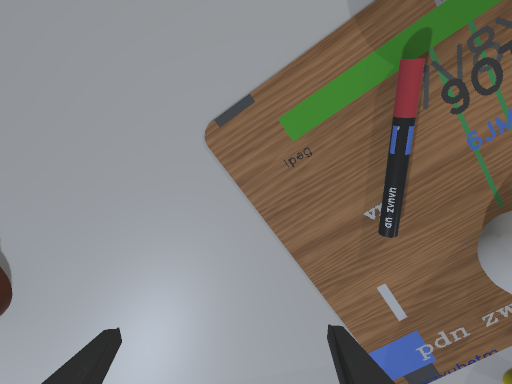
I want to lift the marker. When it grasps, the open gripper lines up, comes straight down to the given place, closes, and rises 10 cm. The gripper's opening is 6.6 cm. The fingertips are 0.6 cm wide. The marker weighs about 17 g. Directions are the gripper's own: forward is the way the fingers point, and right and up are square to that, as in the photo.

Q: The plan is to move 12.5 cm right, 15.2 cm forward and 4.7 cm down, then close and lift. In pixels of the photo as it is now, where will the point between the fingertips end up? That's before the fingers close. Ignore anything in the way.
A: [393, 231]

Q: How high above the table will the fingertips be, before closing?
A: 2.0 cm

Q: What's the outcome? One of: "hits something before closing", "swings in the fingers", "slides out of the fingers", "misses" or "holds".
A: misses

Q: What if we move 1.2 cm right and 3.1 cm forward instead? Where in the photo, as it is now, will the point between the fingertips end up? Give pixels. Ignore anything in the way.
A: [260, 274]

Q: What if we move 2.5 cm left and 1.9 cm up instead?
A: [136, 284]

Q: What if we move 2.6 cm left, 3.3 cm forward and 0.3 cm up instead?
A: [168, 267]

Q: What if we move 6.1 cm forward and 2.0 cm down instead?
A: [235, 272]

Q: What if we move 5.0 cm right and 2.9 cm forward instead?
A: [353, 275]

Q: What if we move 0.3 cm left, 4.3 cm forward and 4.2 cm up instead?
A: [222, 168]
